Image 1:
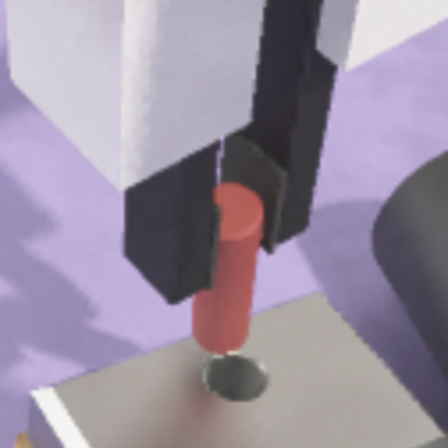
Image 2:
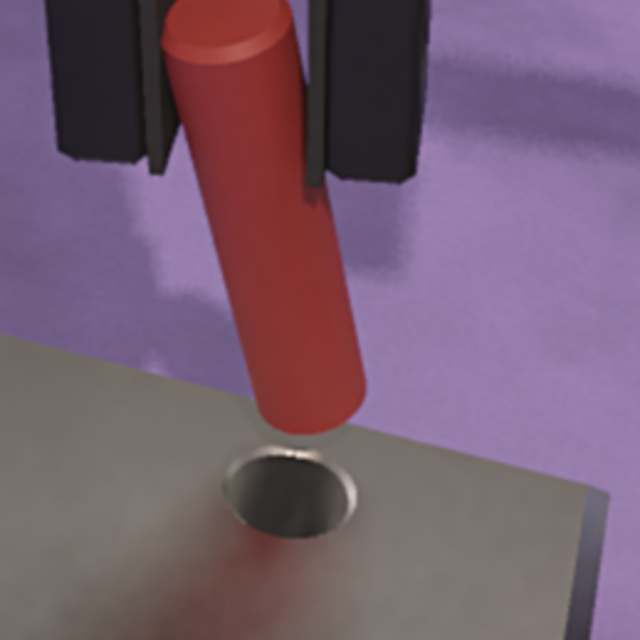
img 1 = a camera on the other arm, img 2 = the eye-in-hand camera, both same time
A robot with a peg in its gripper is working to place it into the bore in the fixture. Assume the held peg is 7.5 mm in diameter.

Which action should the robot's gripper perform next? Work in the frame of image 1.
Swing the peg's upper end 3° to the right and 18° further from the camera, pivoting on its tip. Move the peg 3 mm to the right and 3 mm nearer to the camera. Then push it straight in.
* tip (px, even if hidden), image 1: [220, 330]
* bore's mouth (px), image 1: [235, 375]
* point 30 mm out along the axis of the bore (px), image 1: [275, 210]
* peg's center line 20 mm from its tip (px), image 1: [225, 259]
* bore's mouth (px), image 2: [289, 490]
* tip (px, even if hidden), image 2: [313, 398]
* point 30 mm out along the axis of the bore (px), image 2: [360, 107]
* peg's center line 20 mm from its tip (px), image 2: [261, 176]
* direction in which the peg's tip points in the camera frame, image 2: [0.10, 0.73, 0.67]
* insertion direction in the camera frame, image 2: [-0.19, 0.82, 0.54]
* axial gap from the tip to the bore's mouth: 4 mm
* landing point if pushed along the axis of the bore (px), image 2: [304, 445]
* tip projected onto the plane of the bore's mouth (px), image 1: [215, 351]

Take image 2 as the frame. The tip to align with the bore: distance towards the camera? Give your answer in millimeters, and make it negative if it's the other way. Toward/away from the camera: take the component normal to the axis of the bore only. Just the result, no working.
5

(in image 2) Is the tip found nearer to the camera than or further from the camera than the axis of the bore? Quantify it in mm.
5 mm further
